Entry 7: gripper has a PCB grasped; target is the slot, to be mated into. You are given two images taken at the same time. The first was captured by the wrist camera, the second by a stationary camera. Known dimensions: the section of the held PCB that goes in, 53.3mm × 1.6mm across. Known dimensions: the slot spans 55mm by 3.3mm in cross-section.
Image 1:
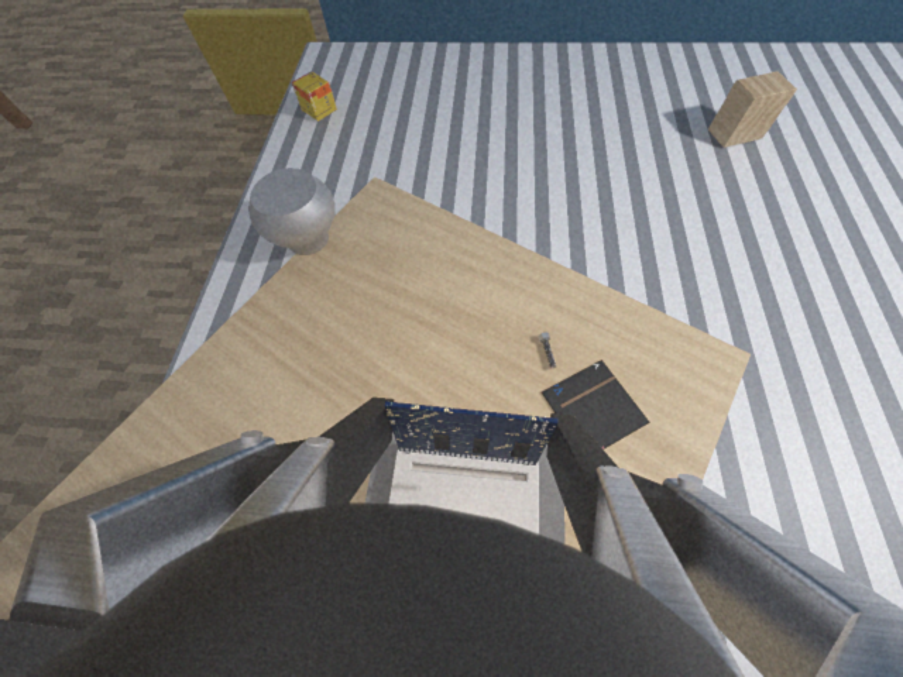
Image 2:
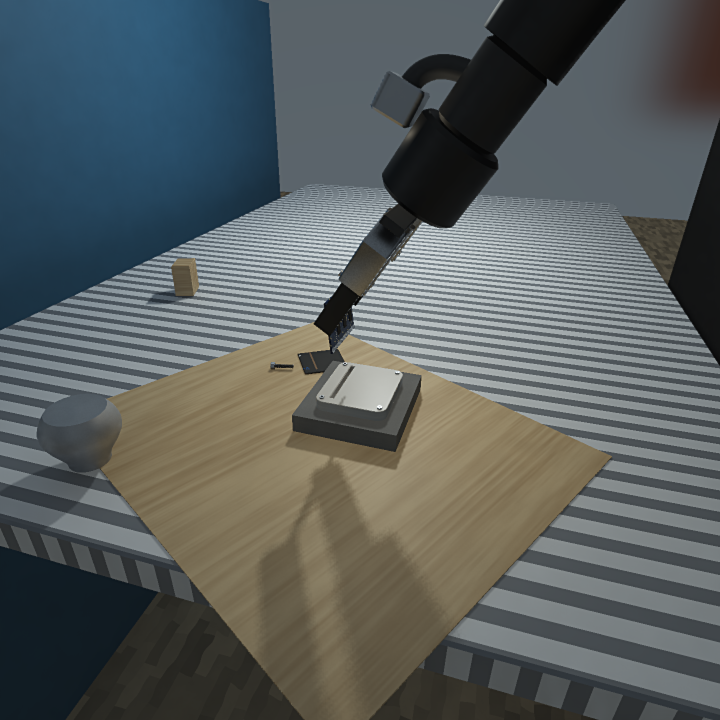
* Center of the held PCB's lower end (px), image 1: x=466, y=456
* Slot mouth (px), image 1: x=468, y=471
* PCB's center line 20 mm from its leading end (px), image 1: x=468, y=437
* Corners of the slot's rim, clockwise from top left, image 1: x=411, y=462, x=526, y=473, x=526, y=480, x=410, y=469
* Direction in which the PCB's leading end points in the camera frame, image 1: [0.01, 0.57, 0.82]
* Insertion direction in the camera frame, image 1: [0.04, 0.46, 0.89]
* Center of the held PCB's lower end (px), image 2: x=343, y=340
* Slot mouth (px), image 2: x=342, y=381
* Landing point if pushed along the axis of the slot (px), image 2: x=343, y=381
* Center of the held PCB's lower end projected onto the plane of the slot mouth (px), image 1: x=467, y=473

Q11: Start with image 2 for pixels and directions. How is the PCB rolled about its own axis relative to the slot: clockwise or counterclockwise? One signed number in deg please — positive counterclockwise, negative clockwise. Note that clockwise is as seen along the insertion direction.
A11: -0.5

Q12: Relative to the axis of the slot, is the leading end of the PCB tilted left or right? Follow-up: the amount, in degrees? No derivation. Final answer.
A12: 6.6° right

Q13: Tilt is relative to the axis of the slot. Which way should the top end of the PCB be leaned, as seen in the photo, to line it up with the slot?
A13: Right

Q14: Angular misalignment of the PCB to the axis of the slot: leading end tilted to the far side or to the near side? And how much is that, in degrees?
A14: 3.6° to the near side

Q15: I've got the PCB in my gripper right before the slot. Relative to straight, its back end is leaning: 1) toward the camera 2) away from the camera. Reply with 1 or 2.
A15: 2
